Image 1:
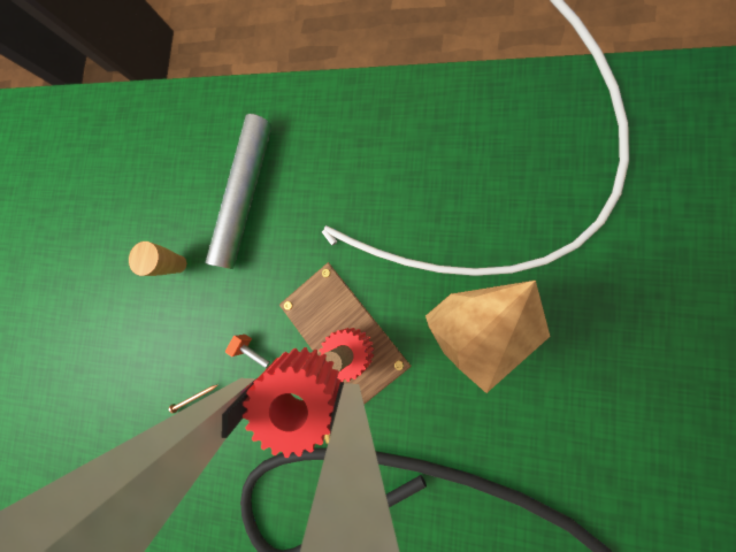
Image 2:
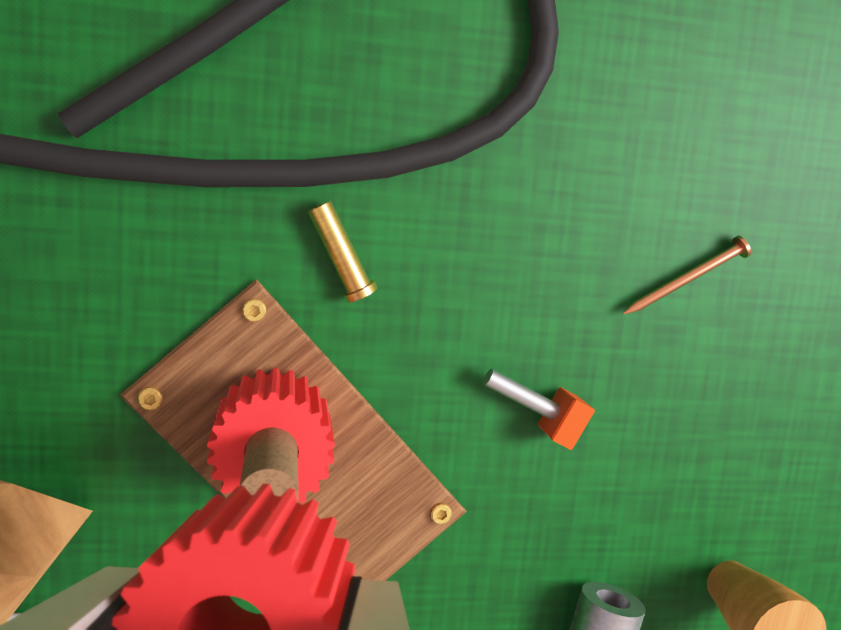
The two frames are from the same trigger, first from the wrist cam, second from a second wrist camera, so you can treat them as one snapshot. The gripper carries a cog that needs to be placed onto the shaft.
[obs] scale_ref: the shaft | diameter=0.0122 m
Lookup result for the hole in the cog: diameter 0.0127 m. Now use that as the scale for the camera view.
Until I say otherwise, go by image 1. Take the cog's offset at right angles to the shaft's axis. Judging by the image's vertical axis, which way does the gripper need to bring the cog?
Up
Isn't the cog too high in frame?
No
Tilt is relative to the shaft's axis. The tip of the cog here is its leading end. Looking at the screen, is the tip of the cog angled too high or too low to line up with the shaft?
Too high
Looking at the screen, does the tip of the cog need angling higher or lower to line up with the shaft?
Lower
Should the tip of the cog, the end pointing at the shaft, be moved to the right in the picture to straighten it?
Yes
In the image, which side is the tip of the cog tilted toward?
Left
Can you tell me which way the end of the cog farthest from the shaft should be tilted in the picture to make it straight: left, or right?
Left
